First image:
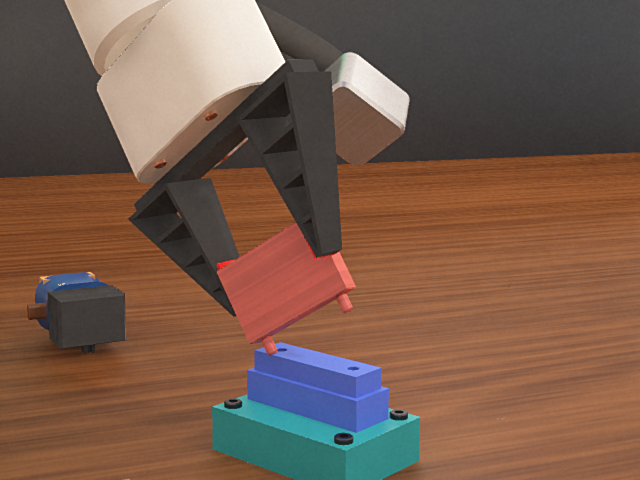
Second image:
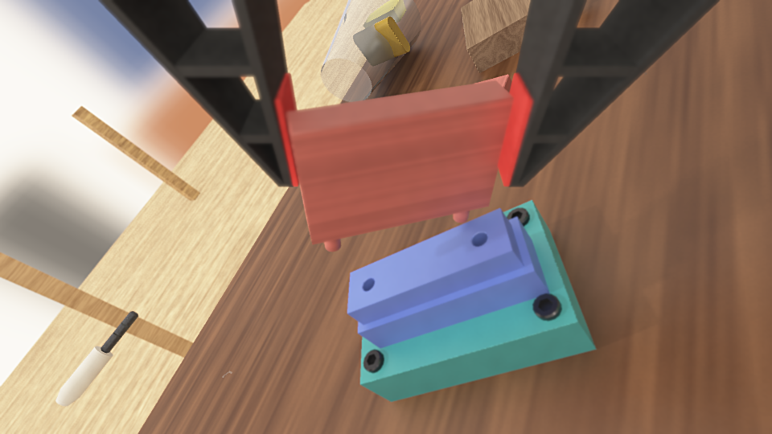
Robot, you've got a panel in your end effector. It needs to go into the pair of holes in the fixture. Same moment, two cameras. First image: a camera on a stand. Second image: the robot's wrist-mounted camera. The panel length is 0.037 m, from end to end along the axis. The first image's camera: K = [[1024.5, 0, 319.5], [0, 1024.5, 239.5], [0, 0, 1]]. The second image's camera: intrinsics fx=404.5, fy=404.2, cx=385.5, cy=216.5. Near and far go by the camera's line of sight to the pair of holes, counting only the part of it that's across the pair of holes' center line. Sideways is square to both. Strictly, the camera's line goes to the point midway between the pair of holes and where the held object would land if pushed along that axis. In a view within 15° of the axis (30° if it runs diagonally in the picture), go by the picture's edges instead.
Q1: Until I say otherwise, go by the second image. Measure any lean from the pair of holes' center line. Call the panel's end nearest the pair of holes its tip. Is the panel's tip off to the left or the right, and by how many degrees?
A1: The left, 29°
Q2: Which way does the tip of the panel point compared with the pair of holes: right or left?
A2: Left
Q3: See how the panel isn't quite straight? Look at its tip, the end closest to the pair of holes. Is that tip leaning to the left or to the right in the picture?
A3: Left
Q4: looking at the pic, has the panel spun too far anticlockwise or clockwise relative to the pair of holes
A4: anticlockwise
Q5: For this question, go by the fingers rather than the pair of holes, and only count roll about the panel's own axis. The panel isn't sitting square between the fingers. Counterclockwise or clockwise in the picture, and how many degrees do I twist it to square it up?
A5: Clockwise, 17°
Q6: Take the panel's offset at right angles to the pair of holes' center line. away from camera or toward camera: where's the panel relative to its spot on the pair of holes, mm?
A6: away from camera, 2.9 mm
